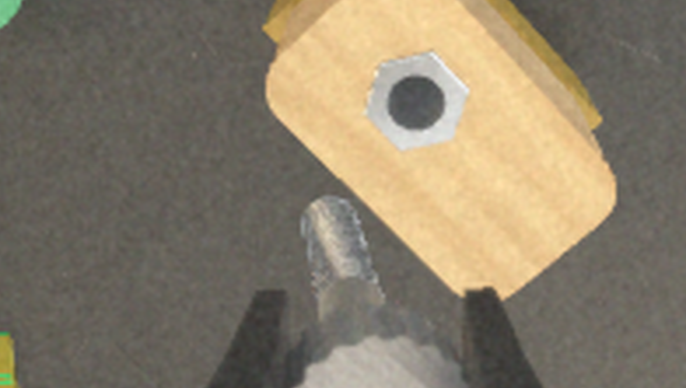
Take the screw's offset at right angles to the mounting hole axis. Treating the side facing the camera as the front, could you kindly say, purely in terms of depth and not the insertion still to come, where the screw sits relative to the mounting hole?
Behind it

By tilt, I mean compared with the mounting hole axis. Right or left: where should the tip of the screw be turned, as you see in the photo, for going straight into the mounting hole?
right

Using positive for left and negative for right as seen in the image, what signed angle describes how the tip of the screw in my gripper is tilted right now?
8.7°

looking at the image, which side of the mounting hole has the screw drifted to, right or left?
left

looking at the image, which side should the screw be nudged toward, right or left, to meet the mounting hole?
right

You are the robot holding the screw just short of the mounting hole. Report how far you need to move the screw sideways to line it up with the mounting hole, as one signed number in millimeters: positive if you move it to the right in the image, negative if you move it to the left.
+15 mm
